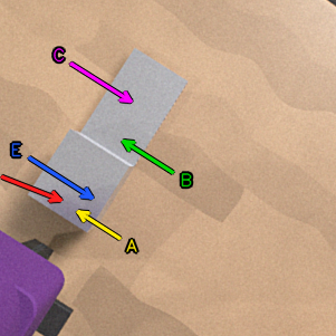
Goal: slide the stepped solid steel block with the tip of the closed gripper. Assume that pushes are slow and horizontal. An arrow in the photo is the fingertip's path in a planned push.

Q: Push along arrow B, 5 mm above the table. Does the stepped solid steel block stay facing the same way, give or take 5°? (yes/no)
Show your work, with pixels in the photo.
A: The push goes from (172, 172) to (123, 141).
In the photo, it goes mostly left.
The center of mass is at (97, 161).
The push's line passes above the center of mass.
Pushing left, above the center of mass, turns it counterclockwise.
Answer: no
